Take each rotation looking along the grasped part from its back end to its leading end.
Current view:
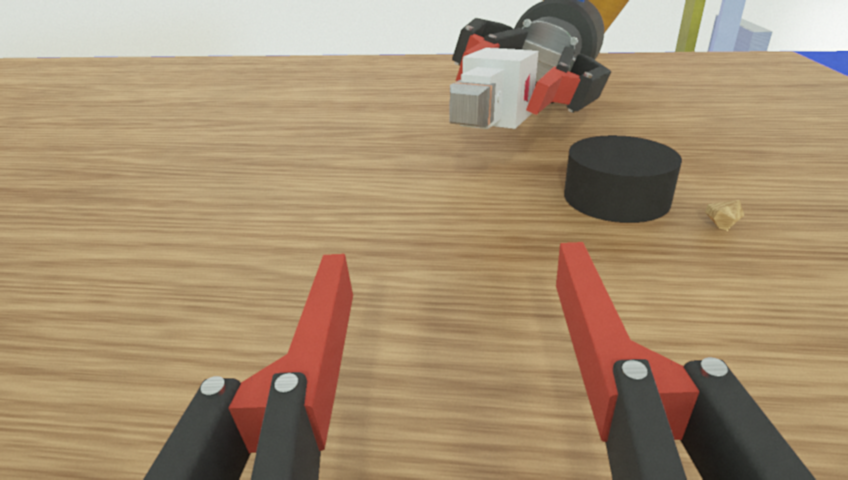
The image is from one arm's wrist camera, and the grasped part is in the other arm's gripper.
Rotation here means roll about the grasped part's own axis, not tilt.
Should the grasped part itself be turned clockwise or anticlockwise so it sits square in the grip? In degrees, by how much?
Anticlockwise, 17 deg
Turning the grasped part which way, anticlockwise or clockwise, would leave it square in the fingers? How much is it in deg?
Anticlockwise, 17 deg
